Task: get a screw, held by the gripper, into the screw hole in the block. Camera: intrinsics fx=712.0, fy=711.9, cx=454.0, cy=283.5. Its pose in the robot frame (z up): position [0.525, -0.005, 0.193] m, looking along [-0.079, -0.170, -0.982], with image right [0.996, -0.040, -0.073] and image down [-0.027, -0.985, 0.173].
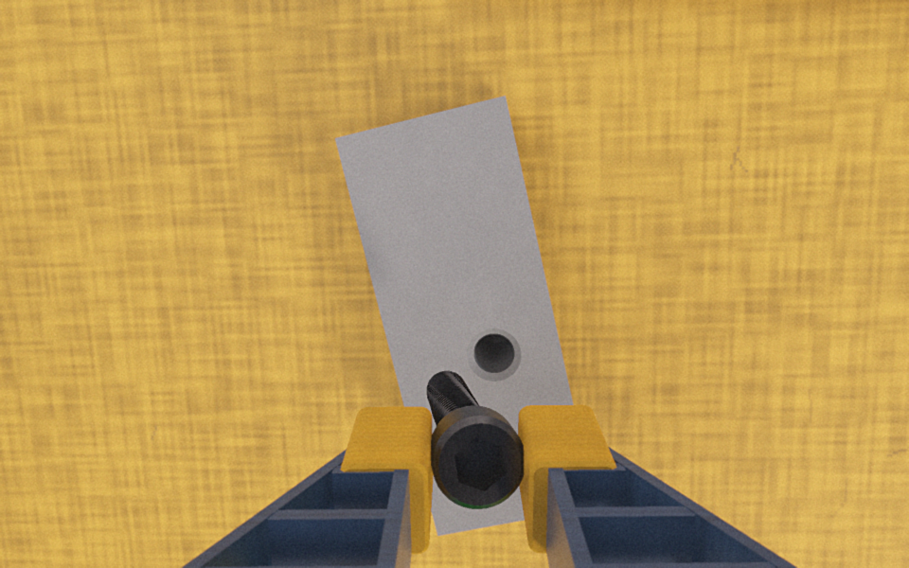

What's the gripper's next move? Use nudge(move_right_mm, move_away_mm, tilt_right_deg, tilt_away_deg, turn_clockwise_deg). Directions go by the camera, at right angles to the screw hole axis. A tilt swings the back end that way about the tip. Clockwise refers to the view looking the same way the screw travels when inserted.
nudge(8.7, -2.4, -9, 8, 0)
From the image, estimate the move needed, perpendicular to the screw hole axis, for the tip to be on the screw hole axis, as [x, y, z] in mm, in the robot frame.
[9.0, 0.7, 0.0]
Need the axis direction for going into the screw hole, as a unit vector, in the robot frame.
[0.00, 0.00, -1.00]
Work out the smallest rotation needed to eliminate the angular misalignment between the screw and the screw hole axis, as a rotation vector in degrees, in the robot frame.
[6, -10, 0]
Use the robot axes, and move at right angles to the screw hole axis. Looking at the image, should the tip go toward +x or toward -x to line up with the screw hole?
+x
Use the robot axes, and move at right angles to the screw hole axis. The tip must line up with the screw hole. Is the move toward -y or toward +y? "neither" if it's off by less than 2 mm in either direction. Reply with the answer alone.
neither
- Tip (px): (445, 389)
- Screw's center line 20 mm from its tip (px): (456, 413)
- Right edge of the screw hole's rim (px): (514, 358)
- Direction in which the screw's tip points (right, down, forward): [-0.10, -0.05, 0.99]
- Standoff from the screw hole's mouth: 22 mm
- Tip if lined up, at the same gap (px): (491, 386)
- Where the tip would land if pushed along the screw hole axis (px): (454, 358)
